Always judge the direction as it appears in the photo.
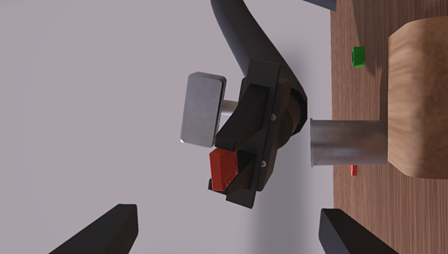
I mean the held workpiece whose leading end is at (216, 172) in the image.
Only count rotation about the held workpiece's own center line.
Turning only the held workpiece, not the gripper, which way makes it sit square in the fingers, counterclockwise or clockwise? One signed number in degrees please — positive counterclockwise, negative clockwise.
-14
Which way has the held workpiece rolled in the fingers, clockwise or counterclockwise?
Counterclockwise
